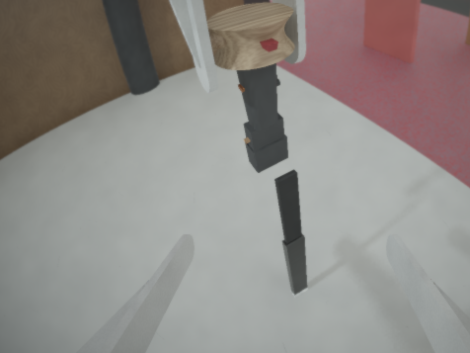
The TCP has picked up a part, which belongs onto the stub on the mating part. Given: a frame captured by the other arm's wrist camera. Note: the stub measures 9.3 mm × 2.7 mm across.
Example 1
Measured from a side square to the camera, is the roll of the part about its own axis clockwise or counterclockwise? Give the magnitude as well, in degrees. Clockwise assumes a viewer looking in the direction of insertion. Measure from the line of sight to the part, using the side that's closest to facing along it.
Counterclockwise, 24°
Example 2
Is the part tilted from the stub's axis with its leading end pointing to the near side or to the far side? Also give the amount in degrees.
Far side, 7°
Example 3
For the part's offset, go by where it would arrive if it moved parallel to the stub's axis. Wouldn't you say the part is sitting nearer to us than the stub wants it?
No
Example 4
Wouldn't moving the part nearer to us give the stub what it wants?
Yes
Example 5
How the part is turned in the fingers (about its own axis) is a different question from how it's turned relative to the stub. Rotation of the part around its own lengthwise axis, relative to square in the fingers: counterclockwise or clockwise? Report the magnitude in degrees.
0°
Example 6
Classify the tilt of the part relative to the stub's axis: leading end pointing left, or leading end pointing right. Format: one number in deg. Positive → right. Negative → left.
-1
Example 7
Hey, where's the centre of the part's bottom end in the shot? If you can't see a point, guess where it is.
(268, 159)
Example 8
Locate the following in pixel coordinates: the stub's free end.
(285, 174)
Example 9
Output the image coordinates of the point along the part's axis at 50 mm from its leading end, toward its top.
(253, 48)
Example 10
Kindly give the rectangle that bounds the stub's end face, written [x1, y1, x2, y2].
[276, 169, 295, 180]
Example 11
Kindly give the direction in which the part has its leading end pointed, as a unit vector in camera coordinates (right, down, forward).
[0.04, 0.69, 0.72]
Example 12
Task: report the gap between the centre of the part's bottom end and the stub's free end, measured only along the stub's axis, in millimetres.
1.5 mm
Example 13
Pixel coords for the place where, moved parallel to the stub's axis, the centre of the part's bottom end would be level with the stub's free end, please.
(269, 162)
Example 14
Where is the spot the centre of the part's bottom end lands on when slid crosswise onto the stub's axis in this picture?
(285, 172)
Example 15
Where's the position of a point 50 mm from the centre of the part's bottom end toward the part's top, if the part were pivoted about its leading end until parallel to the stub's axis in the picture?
(251, 42)
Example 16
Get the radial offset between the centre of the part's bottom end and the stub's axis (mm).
10.6 mm
